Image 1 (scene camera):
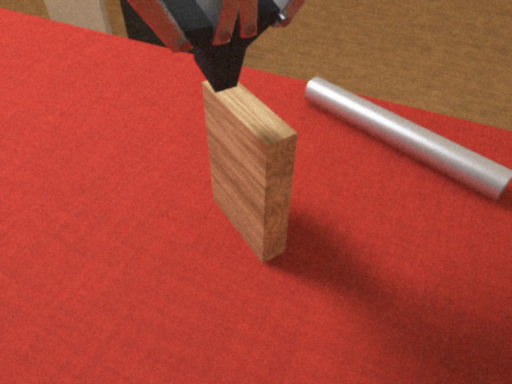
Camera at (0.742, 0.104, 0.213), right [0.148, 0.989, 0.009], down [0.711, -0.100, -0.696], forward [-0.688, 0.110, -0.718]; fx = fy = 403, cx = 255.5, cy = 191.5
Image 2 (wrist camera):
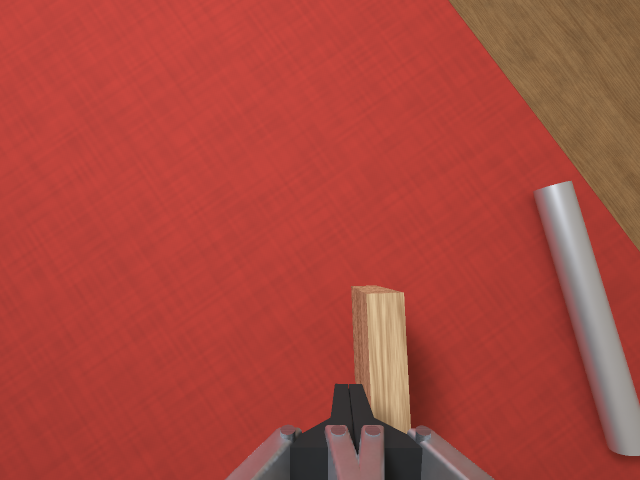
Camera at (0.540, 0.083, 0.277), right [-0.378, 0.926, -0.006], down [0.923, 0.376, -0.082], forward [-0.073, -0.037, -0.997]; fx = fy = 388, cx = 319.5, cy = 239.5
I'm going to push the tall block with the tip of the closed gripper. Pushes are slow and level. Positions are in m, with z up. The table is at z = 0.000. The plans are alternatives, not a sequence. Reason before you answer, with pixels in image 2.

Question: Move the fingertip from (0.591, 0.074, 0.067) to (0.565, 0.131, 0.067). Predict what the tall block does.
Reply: Center of mass: (374, 344)
Path: (271, 355) to (389, 351)
The push is 0.067 m up, and the edge of the base is 0.009 m past the center of mass.
Tipping takes table friction over about 0.1, and most tables have more.
Answer: It starts to tip over.

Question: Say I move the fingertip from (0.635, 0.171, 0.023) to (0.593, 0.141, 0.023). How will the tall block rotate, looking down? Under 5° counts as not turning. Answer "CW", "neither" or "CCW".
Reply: Center of mass: (374, 344)
Path: (395, 465) to (375, 384)
Looking along the push, its line passes 0.004 m left of the center of mass.
That leaves almost no lever to turn it.
Answer: neither
